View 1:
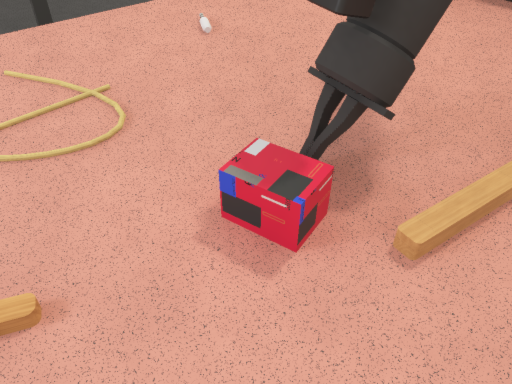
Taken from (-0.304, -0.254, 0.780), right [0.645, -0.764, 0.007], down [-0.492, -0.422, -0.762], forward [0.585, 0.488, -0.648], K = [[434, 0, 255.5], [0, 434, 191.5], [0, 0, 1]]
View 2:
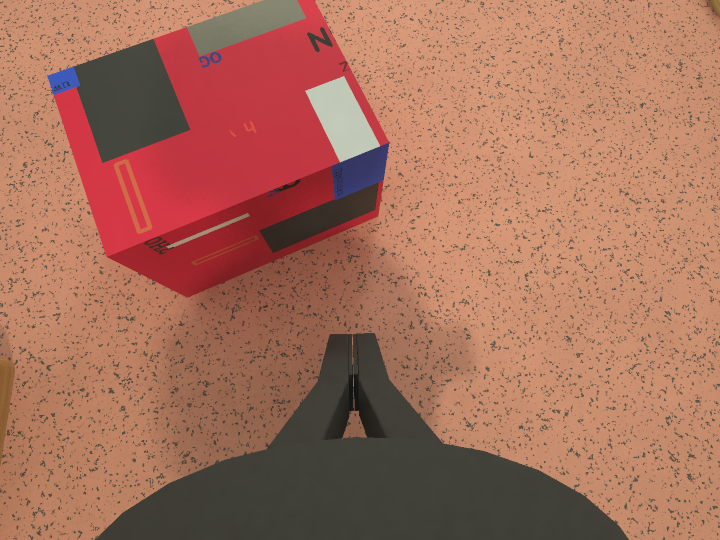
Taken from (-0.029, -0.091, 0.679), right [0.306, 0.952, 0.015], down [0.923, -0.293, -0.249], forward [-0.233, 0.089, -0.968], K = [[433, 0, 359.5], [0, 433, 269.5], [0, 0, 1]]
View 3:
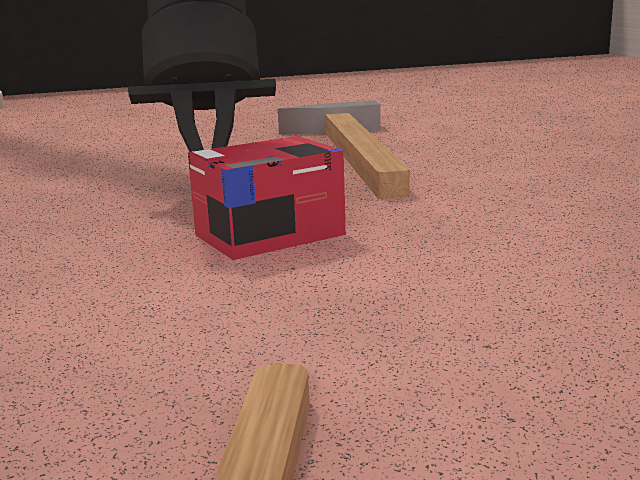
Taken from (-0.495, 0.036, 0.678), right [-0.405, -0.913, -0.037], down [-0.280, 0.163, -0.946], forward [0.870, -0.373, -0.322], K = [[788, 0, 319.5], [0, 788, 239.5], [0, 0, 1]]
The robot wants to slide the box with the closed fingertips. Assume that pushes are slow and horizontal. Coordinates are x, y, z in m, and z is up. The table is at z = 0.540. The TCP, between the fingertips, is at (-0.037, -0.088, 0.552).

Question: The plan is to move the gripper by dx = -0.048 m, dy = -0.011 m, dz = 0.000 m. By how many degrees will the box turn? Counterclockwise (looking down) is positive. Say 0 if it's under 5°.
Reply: 0

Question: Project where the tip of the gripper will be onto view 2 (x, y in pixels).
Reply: (273, 213)
